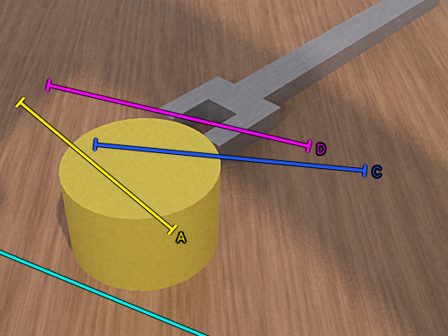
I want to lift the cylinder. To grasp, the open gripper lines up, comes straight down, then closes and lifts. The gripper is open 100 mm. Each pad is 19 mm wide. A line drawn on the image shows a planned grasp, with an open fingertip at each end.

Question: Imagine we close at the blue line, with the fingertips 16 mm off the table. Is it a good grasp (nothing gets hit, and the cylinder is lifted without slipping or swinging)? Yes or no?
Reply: No
